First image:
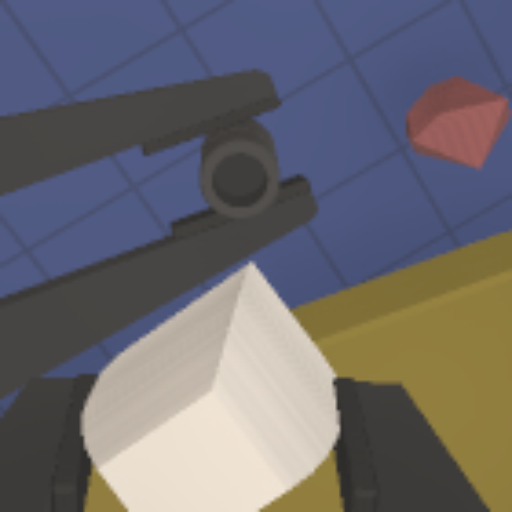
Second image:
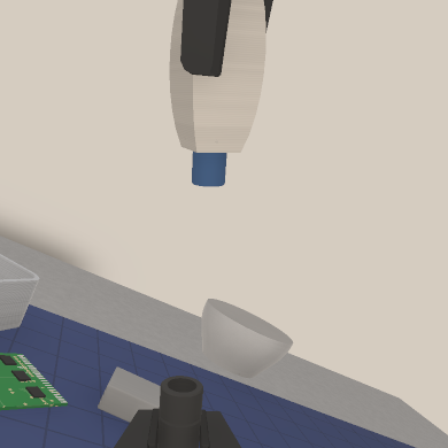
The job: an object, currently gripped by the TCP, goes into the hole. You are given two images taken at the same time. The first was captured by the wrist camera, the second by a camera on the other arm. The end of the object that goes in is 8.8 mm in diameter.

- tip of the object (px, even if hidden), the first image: (243, 314)
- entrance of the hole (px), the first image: (240, 180)
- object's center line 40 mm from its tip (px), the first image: (202, 446)
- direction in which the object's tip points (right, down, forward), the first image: [0.11, -0.11, 0.99]
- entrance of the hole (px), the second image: (182, 385)
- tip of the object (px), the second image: (208, 183)
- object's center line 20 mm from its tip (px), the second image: (212, 101)
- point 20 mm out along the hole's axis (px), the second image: (186, 323)
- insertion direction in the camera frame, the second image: [-0.06, 0.95, 0.30]
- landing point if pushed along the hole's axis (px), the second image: (192, 388)
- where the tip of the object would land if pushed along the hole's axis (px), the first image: (237, 201)
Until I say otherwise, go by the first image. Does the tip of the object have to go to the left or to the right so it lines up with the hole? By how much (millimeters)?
right, 0.3 mm
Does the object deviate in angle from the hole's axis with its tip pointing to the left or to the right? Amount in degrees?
right, 6°
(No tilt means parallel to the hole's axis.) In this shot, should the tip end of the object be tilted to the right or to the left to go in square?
It should be tilted to the left.
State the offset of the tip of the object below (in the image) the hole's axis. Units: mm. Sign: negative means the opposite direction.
3.5
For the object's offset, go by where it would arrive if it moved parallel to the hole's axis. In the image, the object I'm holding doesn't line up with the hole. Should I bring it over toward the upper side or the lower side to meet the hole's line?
upper
